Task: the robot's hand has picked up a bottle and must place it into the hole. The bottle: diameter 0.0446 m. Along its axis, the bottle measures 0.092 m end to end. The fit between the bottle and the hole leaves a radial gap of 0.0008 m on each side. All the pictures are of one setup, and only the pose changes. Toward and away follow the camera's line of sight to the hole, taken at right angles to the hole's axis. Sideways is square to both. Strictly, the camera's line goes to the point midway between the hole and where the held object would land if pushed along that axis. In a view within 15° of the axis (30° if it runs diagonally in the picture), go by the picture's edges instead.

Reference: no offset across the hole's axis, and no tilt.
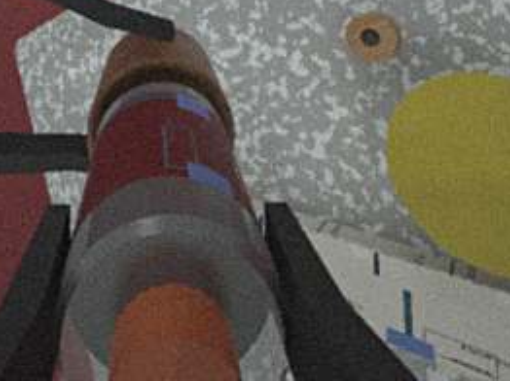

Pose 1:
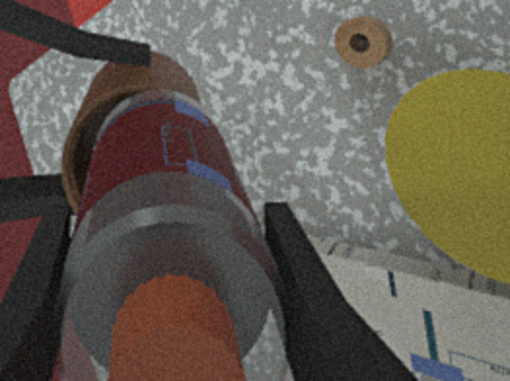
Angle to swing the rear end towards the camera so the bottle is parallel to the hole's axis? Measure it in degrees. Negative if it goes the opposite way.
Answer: 0

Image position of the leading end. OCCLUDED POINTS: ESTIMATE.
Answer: (159, 154)

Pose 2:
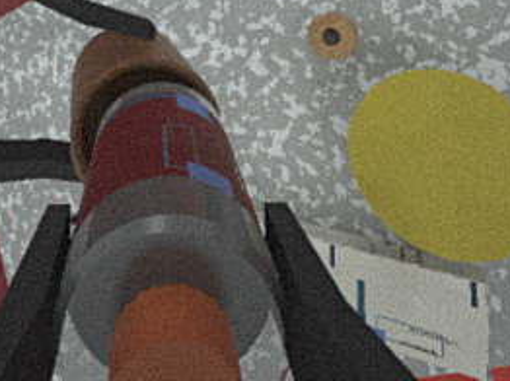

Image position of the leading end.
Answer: (161, 145)

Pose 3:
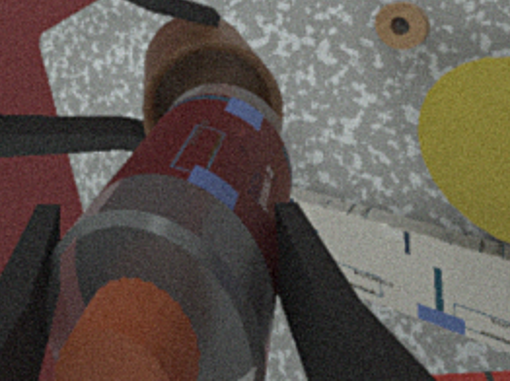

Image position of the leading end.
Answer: (225, 148)

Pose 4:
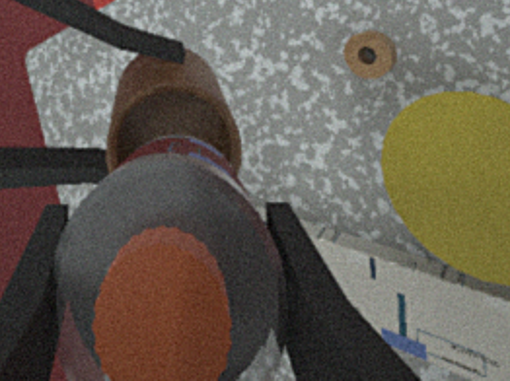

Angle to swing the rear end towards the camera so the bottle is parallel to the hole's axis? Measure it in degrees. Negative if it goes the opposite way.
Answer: -20

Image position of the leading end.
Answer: (178, 207)

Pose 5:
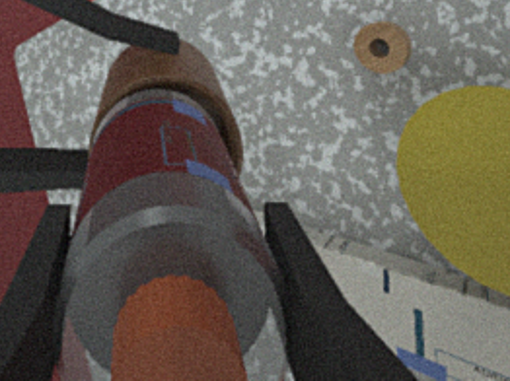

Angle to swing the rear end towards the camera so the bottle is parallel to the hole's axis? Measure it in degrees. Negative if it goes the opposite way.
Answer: -3

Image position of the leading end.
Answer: (157, 154)

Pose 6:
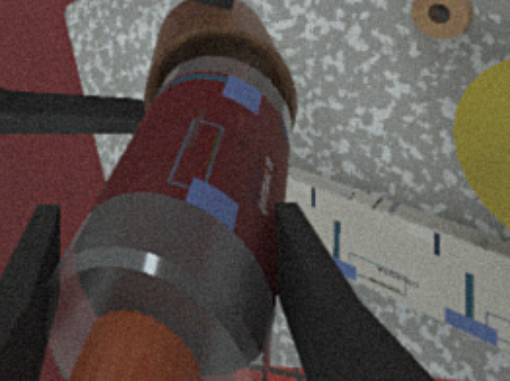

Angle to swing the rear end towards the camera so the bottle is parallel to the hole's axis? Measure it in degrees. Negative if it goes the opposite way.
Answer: 7

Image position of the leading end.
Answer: (222, 115)

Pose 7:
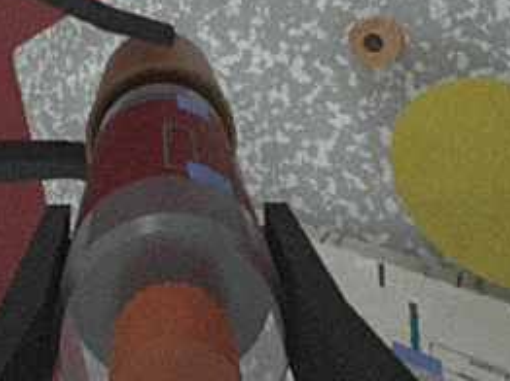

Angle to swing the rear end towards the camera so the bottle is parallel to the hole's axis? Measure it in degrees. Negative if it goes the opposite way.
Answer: 1

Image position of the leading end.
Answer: (161, 147)
